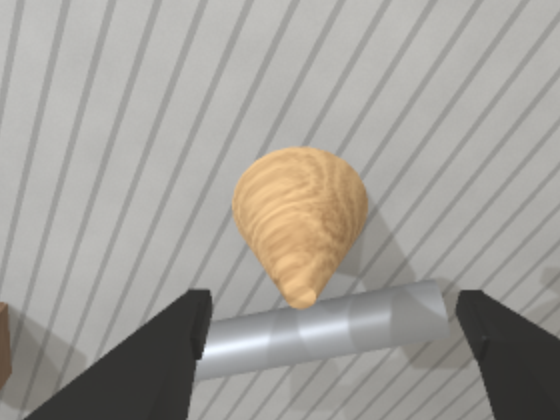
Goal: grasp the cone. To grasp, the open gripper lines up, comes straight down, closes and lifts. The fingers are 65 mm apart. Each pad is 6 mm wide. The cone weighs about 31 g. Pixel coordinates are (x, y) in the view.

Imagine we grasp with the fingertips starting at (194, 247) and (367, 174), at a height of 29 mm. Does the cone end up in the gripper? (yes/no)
no
